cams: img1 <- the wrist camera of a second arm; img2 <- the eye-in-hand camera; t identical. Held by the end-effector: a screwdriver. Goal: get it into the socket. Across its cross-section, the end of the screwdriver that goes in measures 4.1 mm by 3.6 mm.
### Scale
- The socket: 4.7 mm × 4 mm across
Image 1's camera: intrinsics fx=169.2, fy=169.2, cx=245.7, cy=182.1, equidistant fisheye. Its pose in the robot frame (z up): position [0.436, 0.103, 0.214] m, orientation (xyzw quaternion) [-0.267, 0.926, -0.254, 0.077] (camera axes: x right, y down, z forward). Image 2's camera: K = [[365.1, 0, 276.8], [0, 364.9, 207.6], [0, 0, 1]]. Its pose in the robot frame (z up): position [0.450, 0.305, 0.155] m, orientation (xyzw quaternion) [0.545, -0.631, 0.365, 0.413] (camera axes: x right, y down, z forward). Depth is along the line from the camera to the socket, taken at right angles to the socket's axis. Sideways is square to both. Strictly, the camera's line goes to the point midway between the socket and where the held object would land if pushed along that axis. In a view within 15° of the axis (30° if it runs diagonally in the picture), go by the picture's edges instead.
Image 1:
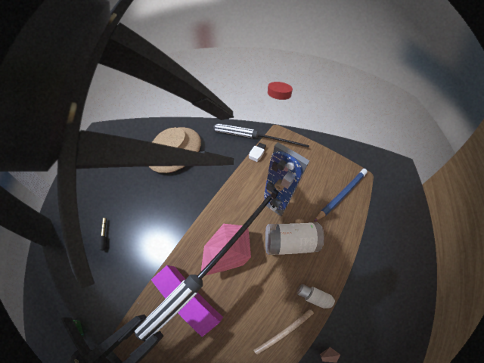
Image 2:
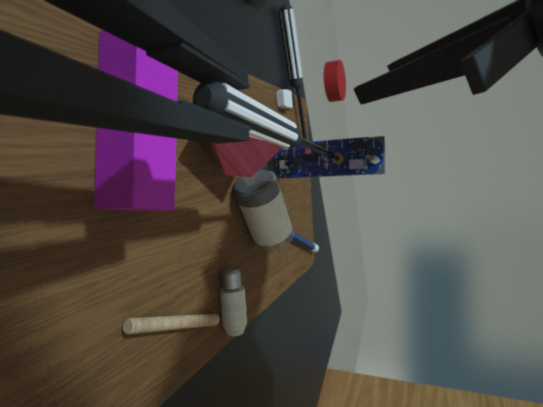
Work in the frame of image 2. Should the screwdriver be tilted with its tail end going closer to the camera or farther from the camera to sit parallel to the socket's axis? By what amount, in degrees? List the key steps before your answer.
If it were straight, the screwdriver would be seen about 16° from end-on
It's seen about 16° from end-on
Its tail end leans 16 - 16 = 0°
=> 0°
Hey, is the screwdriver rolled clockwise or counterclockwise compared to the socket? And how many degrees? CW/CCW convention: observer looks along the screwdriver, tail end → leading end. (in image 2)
Hard to tell from this view: somewhere between 21° clockwise and 23° counterclockwise. A closer look or another angle would help.
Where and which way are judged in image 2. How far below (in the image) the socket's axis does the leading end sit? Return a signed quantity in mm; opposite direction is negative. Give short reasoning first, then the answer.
Leading end at x=332, y=156, socket at x=336, y=158
Gap along the axis ≈ 12.0 mm
Pushed straight in, it lands at x=336, y=157
Its miss has a component of 0.3 px up in the image
Scale that way ≈ 1.34 px/mm
Offset = 0.3 / 1.34 = 0.2 mm
=> -0.2
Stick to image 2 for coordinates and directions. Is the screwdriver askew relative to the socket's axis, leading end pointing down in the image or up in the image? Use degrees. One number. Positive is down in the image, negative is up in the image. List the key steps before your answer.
Leading end at x=332, y=156
50 mm back along its center line: x=312, y=146
If it were straight, that would be at x=312, y=146
The difference has a component of 0.3 px up in the image
At about 1.69 px/mm, that's 0.3 / 1.69 = 0.2 mm
Its tail end leans asin(0.2 / 50) = 0° that way
=> 0
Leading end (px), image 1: x=269, y=197
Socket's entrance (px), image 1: x=278, y=187
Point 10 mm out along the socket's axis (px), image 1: x=271, y=195
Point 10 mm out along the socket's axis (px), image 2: x=333, y=156
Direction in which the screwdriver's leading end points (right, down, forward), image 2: [0.39, -0.02, 0.92]
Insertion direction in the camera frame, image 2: [0.39, -0.02, 0.92]
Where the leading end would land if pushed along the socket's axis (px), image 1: x=277, y=187
